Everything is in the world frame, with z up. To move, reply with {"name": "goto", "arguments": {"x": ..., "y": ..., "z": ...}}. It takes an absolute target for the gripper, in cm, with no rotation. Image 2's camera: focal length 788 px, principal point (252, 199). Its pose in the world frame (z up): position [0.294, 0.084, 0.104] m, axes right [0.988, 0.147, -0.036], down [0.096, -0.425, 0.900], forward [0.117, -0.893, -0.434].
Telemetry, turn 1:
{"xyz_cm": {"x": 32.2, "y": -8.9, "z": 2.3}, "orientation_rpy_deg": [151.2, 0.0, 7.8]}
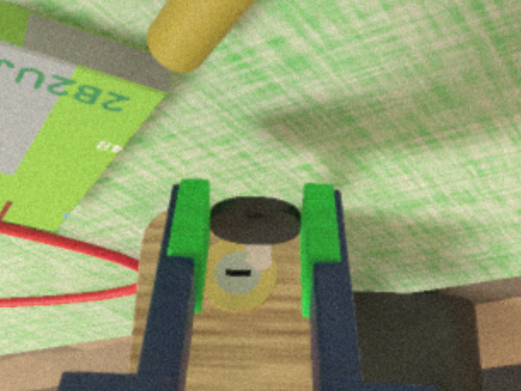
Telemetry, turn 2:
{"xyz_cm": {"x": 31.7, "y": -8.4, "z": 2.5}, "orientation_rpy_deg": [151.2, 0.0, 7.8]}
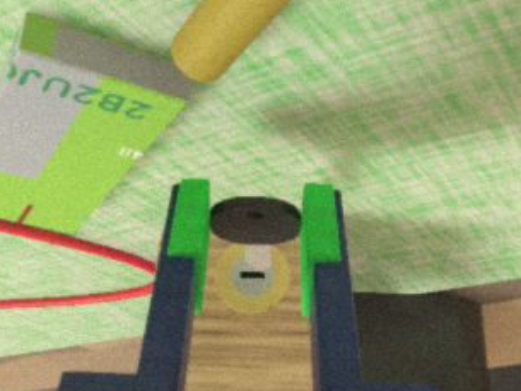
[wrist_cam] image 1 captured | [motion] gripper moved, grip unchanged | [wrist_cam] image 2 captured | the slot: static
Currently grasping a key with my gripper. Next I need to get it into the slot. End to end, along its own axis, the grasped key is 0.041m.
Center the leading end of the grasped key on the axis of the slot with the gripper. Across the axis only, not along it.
{"name": "goto", "arguments": {"x": 31.5, "y": -8.4, "z": 2.0}}
